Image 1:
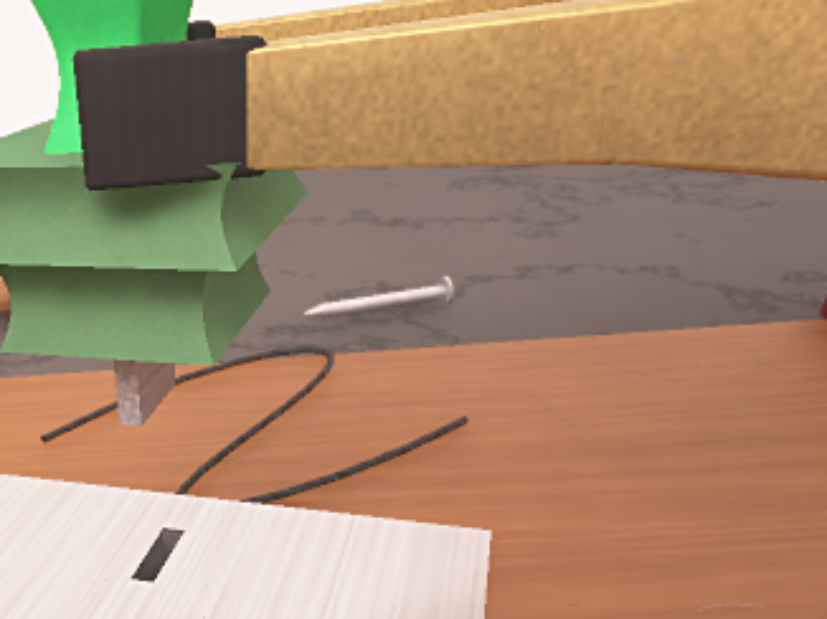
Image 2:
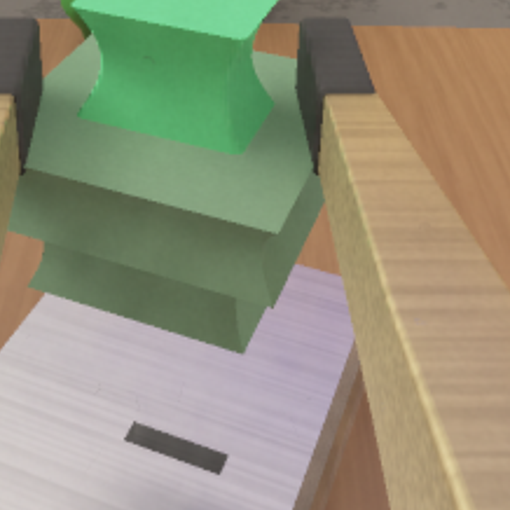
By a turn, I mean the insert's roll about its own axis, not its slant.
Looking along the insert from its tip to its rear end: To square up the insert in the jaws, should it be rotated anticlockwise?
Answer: no
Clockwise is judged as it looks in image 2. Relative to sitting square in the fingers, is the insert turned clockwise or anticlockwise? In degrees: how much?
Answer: clockwise, 23°
